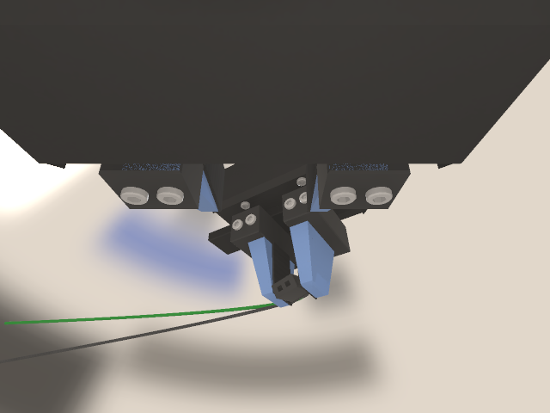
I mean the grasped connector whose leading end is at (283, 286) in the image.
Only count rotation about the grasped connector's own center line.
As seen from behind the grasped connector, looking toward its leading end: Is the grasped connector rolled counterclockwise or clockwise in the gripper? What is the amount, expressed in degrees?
clockwise, 14 degrees
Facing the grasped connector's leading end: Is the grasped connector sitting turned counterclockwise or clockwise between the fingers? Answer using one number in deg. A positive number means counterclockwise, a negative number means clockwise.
14
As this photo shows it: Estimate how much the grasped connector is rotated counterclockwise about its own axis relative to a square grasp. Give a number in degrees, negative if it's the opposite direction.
14
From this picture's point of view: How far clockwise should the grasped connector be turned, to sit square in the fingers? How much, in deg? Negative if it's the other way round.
14
